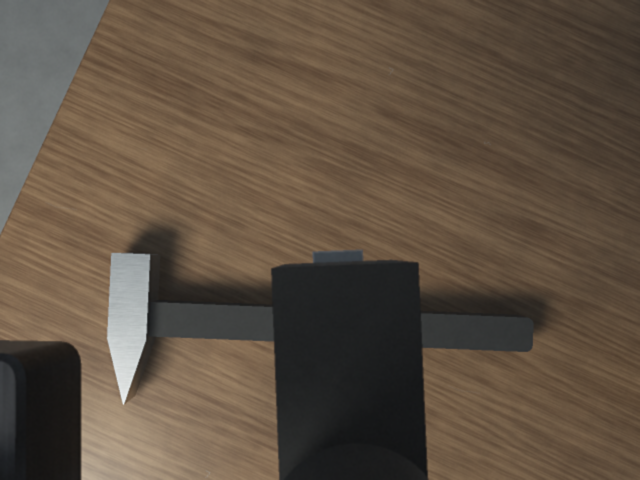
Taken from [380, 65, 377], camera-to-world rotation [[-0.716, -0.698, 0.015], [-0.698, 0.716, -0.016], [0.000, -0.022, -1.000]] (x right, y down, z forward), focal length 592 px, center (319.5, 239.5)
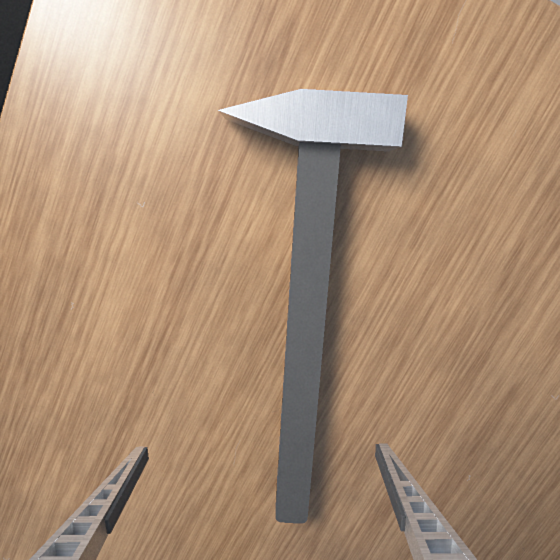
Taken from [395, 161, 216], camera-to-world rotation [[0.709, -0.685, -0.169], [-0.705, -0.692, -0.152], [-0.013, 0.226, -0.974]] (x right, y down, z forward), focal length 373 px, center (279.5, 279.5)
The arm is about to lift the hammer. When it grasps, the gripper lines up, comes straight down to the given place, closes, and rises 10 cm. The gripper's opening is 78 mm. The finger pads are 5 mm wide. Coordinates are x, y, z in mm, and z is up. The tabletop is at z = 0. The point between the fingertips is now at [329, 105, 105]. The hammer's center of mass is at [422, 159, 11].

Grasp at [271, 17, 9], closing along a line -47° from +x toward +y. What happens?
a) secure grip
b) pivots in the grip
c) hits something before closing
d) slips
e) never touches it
b
